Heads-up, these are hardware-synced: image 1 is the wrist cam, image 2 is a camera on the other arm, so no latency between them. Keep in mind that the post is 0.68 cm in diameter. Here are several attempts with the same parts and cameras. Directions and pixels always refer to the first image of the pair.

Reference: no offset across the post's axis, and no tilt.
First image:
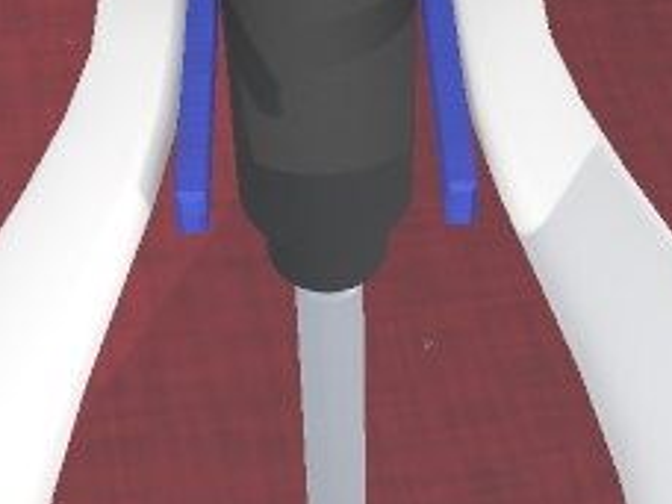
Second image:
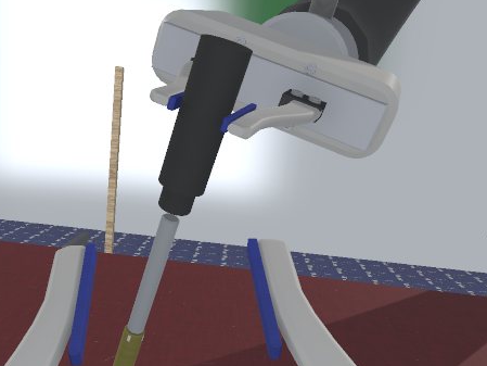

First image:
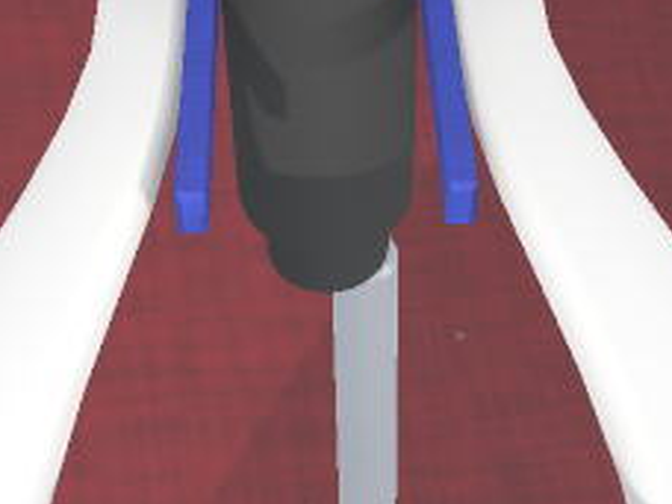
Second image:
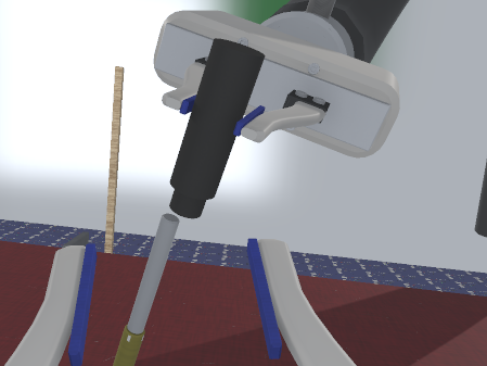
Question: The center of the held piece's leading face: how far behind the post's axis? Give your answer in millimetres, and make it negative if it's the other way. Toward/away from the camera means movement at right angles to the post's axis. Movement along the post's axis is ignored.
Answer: -2.1
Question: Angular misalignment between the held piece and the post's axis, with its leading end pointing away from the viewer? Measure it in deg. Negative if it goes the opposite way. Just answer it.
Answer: 0
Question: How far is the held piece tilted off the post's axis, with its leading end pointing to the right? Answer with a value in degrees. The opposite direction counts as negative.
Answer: 0
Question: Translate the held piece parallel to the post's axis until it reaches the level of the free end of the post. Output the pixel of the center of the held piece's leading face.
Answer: (328, 269)
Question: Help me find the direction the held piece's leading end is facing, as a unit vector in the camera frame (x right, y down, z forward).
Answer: [0.02, 0.79, 0.61]
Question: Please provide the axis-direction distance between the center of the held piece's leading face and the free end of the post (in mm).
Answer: 4.0 mm

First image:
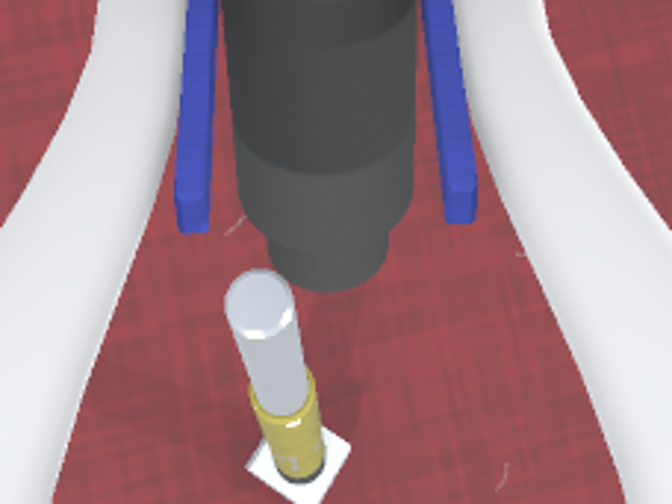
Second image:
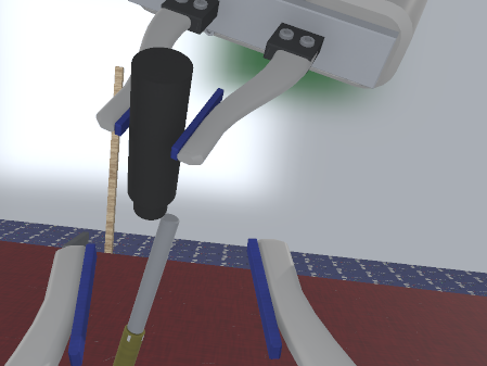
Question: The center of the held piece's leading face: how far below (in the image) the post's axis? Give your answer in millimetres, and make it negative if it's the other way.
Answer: -5.1
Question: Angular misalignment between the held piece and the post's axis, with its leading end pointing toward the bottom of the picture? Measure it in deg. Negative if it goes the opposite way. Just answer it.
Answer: 25
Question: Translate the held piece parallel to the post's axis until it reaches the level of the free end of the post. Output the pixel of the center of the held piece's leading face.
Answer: (328, 250)
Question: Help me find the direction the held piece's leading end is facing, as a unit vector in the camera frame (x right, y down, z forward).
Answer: [0.02, 0.79, 0.61]
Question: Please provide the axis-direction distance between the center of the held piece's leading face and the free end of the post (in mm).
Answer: 2.5 mm

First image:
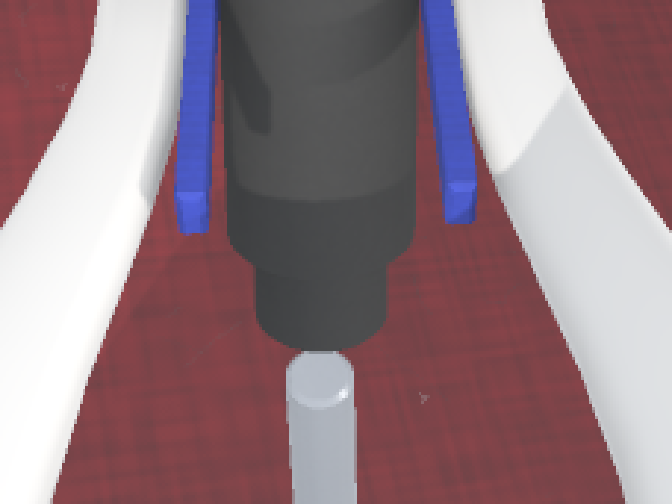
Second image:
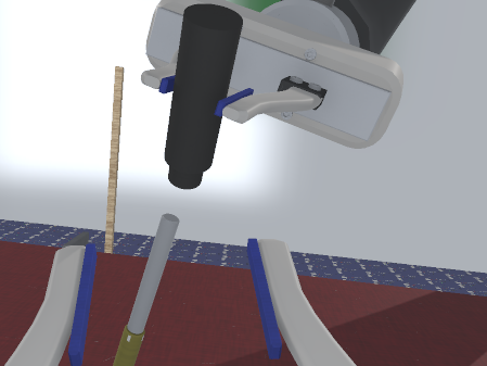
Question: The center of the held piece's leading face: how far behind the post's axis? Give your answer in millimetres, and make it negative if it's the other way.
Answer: -3.4
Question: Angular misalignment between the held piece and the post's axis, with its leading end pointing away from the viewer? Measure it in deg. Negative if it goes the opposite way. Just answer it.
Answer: -18
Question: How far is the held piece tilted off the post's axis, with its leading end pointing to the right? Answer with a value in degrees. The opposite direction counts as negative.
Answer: -2
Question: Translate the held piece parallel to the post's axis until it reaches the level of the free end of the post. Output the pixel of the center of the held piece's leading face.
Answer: (325, 404)
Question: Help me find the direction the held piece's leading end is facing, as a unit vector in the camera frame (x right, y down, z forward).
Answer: [0.01, 0.95, 0.33]
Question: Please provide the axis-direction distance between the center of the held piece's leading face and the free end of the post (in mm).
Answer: 14.5 mm

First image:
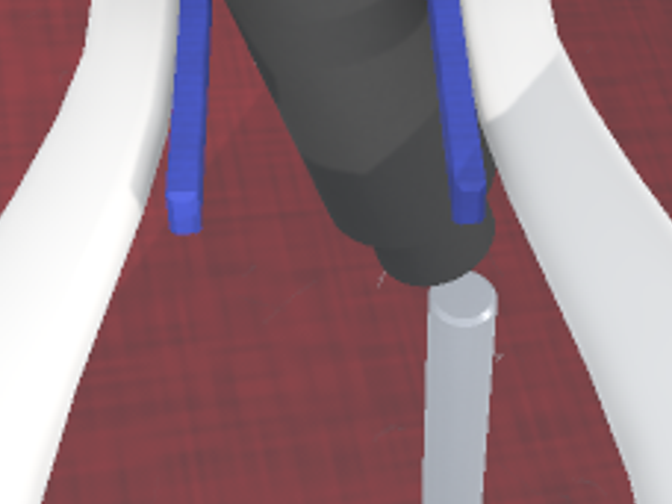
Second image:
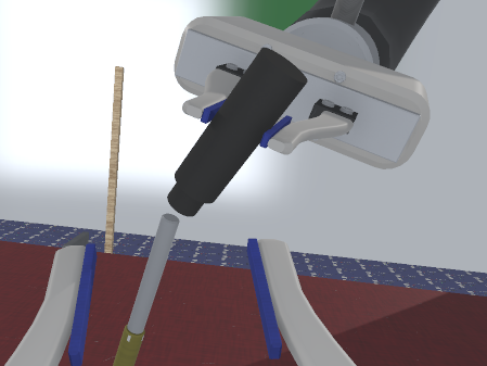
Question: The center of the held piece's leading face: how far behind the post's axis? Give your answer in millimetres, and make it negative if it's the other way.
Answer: 1.2
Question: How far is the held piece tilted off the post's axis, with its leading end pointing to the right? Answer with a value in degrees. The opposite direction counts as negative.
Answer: 17
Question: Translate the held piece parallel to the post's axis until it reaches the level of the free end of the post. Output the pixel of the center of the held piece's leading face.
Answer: (434, 282)
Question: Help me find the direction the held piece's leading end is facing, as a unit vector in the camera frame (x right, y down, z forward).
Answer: [0.31, 0.77, 0.56]
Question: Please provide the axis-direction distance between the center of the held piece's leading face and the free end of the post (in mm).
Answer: 7.1 mm

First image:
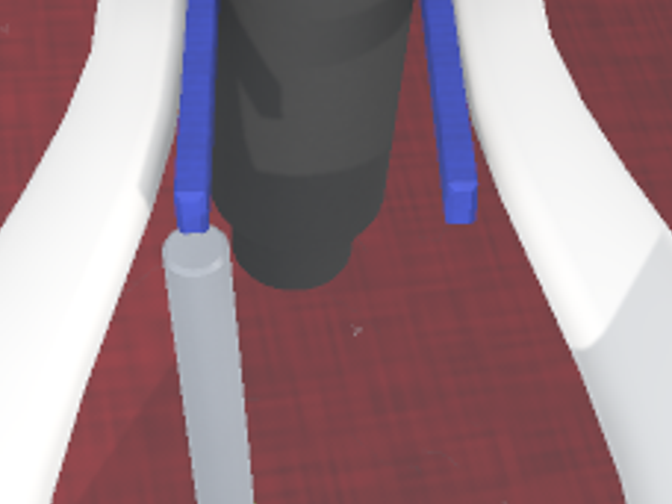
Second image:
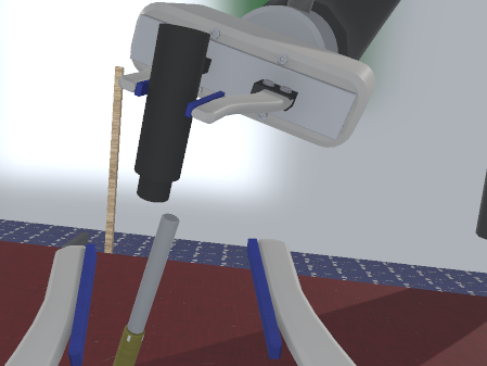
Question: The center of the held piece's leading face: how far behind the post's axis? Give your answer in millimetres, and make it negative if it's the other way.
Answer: -3.6
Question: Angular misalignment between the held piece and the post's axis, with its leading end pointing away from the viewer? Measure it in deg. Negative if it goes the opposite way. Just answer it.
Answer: 1
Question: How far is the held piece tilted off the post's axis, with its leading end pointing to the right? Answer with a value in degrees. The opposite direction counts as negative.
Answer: -6
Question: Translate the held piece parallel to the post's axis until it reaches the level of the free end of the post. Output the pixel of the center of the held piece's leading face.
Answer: (292, 264)
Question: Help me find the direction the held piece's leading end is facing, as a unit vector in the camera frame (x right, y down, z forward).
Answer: [-0.08, 0.79, 0.61]
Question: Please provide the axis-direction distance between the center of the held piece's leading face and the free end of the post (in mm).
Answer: 3.5 mm
